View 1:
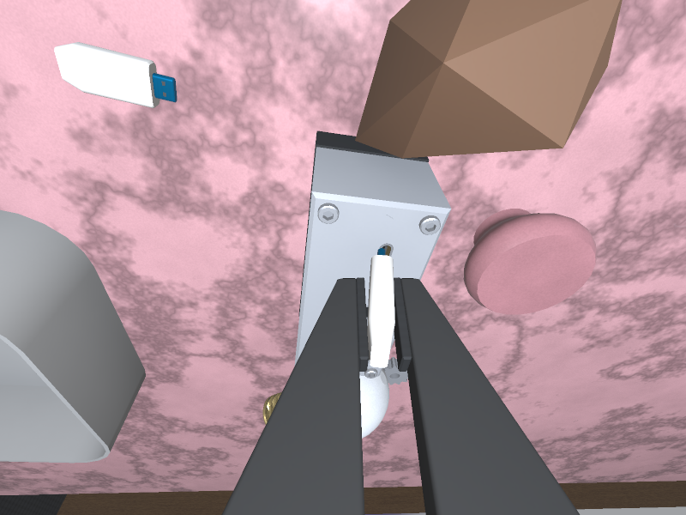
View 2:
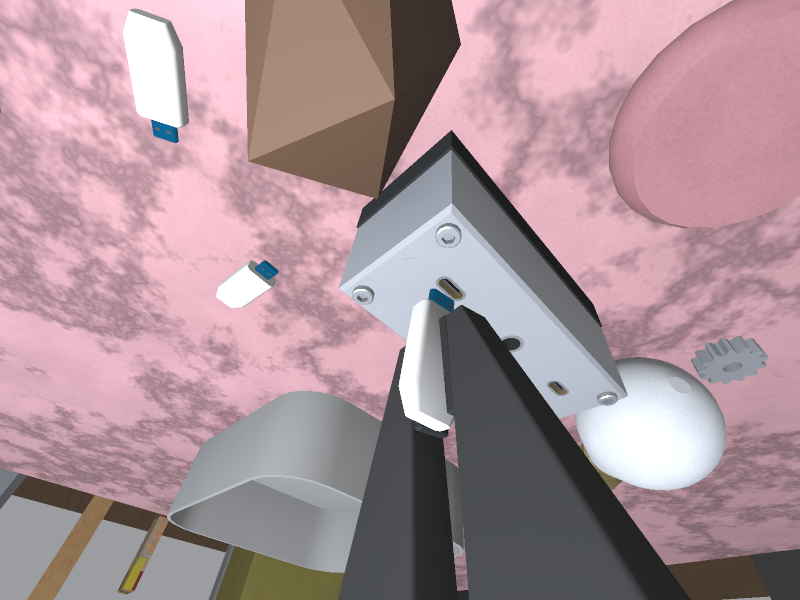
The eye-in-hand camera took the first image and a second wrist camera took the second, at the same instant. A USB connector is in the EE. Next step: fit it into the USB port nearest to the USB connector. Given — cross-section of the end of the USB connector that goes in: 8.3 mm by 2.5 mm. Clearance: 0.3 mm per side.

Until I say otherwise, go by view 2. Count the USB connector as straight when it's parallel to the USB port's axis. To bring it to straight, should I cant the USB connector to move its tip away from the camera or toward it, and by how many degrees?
Tip away from the camera, 5°
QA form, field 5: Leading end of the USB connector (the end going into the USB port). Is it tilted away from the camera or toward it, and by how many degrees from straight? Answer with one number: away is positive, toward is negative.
-5°
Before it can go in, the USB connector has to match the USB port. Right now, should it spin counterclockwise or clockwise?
clockwise
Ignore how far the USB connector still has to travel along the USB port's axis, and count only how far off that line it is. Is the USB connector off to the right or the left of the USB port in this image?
The left
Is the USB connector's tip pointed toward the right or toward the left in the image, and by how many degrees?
Toward the right, 4°
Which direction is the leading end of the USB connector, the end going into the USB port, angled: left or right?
right
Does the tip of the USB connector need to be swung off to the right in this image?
No.
